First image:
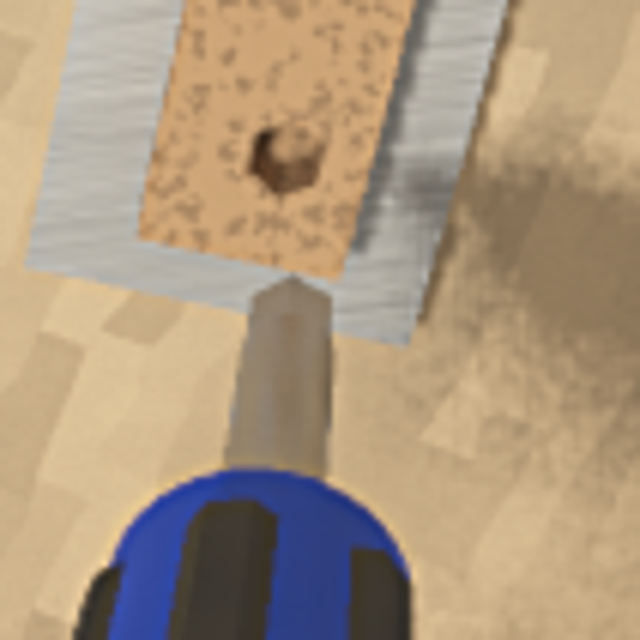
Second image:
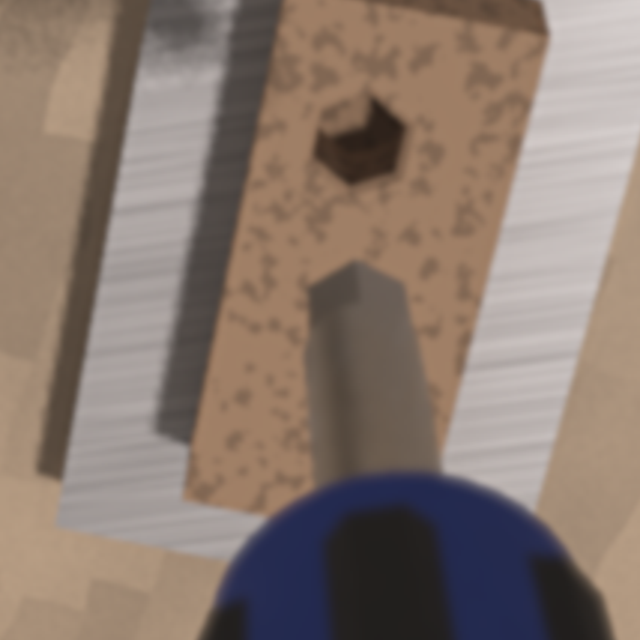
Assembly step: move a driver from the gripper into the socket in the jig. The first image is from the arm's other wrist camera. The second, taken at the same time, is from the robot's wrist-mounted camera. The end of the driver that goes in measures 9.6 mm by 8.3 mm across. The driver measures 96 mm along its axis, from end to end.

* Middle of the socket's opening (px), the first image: x=287, y=161
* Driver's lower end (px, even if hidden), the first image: x=292, y=314
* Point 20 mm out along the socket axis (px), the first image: x=289, y=225
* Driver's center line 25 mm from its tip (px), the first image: x=279, y=426
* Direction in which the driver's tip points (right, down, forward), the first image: [0.18, -0.49, 0.85]
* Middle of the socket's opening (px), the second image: x=358, y=143
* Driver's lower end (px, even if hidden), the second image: x=355, y=308
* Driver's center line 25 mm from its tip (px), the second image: x=372, y=437
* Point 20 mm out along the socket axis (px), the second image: x=357, y=211
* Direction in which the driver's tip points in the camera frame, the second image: [0.03, -0.45, 0.89]
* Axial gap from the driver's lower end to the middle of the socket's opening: 43.5 mm
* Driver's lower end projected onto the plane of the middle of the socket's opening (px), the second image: x=358, y=144
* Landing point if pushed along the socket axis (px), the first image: x=287, y=160

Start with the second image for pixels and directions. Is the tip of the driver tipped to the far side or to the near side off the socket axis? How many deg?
0.8 degrees to the near side

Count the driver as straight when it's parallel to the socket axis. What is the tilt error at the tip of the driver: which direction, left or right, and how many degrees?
Left, 3.3°

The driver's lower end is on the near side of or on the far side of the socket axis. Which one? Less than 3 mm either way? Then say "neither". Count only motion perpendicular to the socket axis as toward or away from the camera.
neither

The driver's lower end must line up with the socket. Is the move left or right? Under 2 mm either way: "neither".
neither

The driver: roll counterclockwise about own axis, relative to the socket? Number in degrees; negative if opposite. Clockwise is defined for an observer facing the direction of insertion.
+13.2

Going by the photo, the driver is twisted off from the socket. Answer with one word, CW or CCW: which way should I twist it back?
CW
